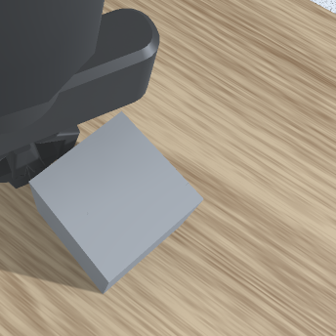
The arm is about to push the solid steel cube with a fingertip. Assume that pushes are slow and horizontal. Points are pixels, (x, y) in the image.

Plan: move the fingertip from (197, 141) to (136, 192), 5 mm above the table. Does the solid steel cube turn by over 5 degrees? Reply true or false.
false
